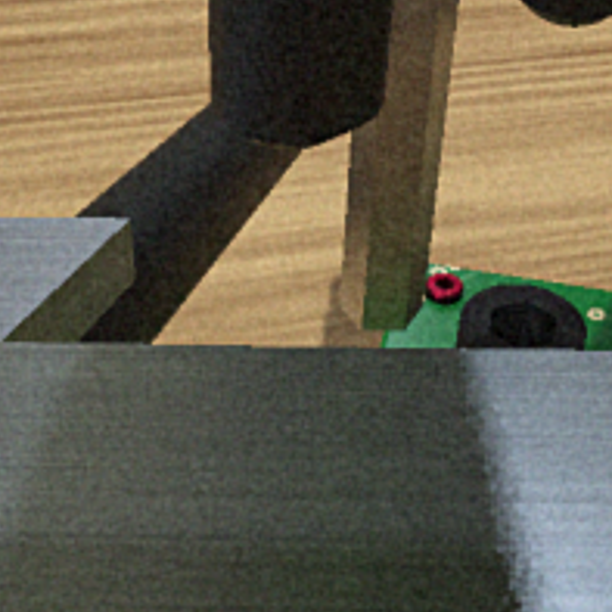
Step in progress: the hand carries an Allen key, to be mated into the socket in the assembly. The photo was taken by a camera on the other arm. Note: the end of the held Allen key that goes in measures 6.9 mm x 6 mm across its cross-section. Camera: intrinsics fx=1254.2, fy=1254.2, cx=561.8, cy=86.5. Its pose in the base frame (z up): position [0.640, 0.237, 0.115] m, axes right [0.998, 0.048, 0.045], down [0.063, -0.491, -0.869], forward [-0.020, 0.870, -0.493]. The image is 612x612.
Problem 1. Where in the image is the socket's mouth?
(523, 325)
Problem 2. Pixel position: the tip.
(381, 308)
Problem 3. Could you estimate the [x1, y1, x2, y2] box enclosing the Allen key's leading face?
[347, 286, 415, 331]
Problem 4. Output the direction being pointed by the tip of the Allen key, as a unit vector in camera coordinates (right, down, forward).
[-0.15, 0.82, 0.55]
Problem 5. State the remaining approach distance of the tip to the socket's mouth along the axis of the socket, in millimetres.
12 mm
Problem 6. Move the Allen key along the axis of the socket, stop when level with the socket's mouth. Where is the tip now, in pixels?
(370, 414)
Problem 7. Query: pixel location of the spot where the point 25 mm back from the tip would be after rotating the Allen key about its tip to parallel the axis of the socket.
(409, 47)
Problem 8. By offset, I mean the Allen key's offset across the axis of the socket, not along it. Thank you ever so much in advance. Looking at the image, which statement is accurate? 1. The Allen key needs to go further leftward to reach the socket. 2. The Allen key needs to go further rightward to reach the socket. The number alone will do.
2
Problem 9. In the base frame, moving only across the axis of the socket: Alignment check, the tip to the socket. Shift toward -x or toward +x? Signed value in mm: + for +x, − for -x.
+12
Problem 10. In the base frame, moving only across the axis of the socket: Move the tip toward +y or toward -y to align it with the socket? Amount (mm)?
+y, 15 mm
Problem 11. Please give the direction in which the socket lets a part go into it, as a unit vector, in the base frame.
[-0.11, 0.00, -0.99]
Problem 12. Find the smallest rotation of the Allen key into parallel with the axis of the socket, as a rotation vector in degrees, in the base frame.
[-4, 0, 0]
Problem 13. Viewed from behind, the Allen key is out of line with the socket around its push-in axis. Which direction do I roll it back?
Counterclockwise
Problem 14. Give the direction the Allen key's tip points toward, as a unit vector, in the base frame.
[-0.11, 0.07, -0.99]
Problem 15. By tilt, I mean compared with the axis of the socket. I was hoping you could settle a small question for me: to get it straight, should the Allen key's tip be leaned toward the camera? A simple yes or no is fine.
Yes
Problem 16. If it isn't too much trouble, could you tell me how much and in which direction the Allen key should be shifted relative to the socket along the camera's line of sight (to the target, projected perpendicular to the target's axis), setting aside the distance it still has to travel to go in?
15 mm away from the camera
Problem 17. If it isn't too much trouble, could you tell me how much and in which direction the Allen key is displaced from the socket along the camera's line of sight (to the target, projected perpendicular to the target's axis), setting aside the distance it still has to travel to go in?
15 mm toward the camera
